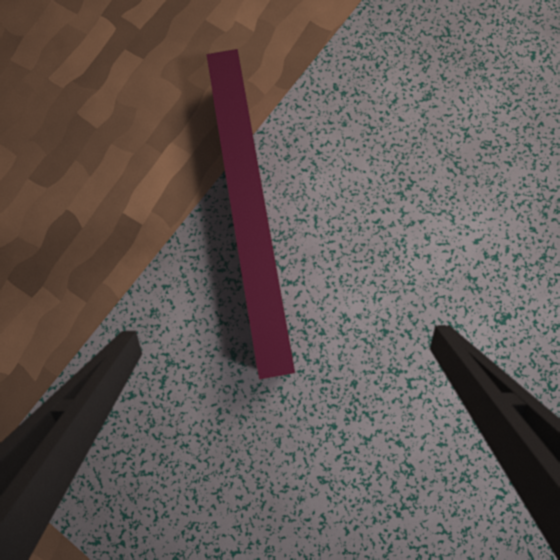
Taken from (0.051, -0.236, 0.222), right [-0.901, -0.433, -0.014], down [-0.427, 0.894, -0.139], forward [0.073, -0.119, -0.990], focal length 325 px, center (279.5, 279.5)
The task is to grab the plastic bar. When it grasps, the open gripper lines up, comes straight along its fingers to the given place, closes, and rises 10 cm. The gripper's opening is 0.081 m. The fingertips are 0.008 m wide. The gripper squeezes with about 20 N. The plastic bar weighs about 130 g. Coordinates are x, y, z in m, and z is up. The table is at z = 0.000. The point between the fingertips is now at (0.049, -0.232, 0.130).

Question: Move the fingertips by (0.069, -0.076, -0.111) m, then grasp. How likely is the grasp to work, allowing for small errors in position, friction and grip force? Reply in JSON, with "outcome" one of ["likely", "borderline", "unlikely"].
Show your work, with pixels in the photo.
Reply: Open fingertips: (179, 182) and (302, 179)
Their height above the table: 0.019 m
Way in: clear.
The fingers overlap it by 0.018 m from their tips.
Width at the pads: 0.023 m
Once gripped, the pads press on it about 10° from head-on.
Weight: about 130 g
Center of mass: (250, 210)
The pads can hold that.
Answer: {"outcome": "likely"}

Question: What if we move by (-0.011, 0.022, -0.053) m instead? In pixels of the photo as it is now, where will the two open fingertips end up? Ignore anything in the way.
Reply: (191, 393) and (381, 390)

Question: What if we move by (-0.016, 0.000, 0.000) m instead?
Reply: (188, 367) and (485, 362)
